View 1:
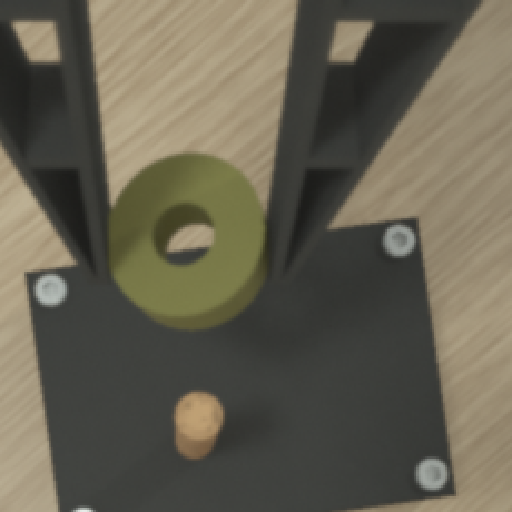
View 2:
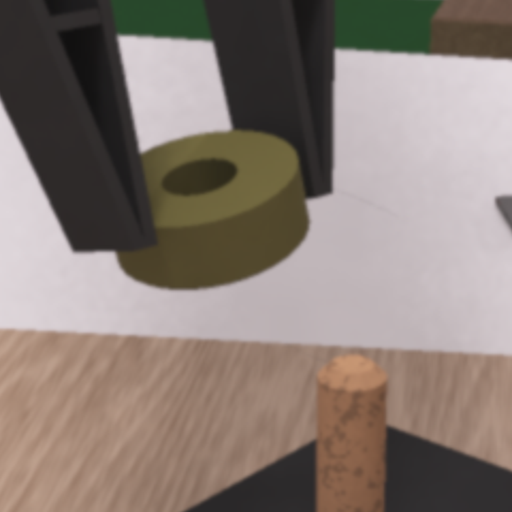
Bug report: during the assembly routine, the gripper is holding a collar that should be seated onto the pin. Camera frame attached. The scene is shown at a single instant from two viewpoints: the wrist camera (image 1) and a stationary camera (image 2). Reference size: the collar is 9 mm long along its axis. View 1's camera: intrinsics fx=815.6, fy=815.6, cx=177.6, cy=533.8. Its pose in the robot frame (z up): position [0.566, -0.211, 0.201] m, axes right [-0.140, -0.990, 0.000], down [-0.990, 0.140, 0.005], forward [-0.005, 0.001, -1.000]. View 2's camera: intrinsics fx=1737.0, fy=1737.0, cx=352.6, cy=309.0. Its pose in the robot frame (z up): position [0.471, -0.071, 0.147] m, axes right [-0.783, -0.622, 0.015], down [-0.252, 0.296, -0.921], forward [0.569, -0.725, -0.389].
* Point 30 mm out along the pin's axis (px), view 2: (356, 117)
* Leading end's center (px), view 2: (213, 239)
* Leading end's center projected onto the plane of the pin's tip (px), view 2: (214, 305)
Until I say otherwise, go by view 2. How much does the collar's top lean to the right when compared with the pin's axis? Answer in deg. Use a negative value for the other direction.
-10
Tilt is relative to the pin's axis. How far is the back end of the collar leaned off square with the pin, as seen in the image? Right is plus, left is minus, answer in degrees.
-10°
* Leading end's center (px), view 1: (195, 254)
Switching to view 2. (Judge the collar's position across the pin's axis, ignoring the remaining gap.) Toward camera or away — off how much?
17.8 mm away from the camera.
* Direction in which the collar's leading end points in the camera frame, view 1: [0.23, 0.00, 0.97]
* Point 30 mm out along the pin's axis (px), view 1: (204, 383)
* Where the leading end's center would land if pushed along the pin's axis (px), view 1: (194, 271)
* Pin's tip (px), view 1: (199, 414)
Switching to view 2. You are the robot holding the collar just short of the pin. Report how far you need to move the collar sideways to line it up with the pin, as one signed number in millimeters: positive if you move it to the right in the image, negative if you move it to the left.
+16.7 mm
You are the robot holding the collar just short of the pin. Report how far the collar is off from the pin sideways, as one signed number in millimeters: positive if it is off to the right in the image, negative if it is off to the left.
-16.7 mm
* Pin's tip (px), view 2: (352, 363)
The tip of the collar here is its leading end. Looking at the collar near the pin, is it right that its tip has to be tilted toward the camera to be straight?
Yes
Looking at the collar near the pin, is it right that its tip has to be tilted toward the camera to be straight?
Yes
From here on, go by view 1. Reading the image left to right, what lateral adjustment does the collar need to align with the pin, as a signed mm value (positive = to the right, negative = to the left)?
+0.8 mm
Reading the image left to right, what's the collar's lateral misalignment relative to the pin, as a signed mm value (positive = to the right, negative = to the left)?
-0.8 mm
